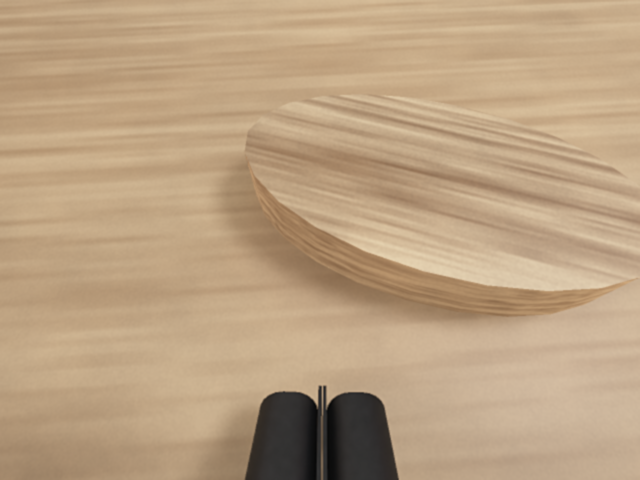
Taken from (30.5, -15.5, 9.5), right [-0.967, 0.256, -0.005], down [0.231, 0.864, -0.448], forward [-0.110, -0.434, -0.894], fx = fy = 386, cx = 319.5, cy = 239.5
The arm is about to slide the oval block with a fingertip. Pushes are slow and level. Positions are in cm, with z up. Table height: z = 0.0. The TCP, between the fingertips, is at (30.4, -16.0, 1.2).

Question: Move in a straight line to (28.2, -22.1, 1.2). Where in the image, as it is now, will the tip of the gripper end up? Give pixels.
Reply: (340, 146)

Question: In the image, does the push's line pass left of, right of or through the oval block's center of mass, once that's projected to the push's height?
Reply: Left of it

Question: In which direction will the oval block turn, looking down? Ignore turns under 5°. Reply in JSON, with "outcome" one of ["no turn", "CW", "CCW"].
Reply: {"outcome": "CW"}
